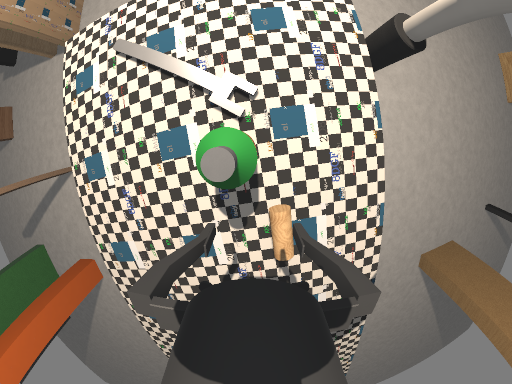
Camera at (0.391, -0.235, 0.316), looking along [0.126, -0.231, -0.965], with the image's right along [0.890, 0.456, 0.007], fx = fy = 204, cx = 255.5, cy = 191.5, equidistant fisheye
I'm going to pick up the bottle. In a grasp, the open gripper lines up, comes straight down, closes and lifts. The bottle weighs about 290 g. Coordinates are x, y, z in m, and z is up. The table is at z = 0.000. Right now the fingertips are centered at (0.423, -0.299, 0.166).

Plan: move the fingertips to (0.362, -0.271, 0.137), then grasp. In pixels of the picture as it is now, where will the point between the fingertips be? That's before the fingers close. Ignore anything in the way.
(207, 159)

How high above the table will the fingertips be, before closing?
0.137 m

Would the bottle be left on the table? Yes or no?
No
